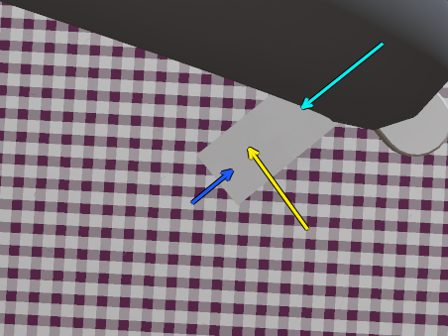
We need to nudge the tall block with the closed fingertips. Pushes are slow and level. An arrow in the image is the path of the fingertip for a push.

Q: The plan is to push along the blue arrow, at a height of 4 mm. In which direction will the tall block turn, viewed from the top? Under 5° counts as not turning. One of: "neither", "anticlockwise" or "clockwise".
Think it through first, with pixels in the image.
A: The push goes from (192, 202) to (231, 171).
In the image, it goes mostly right.
The center of mass is at (269, 138).
The push's line passes through the center of mass.
Pushing right, through the center of mass, slides it with almost no turn.
Answer: neither
